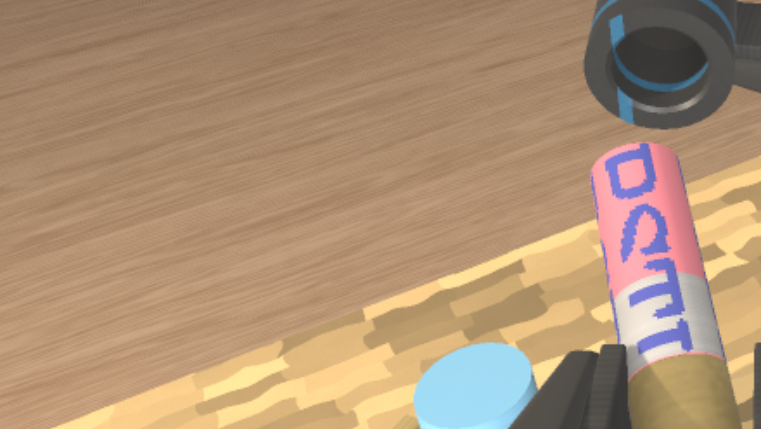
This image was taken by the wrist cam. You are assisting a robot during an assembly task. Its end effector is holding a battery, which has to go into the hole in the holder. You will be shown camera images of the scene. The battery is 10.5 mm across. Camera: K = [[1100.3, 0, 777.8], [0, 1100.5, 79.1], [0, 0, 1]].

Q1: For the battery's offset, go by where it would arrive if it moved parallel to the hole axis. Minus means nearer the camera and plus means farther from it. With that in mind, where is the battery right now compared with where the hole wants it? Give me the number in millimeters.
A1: +1 mm

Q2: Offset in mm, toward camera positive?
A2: -1 mm

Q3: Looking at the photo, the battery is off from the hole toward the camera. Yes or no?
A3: No

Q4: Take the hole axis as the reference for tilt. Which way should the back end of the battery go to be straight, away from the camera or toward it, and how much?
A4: Toward the camera, 10 degrees.

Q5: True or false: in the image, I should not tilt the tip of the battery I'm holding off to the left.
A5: True

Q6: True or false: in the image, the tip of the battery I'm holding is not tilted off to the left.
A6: False

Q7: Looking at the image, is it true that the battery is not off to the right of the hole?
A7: Yes
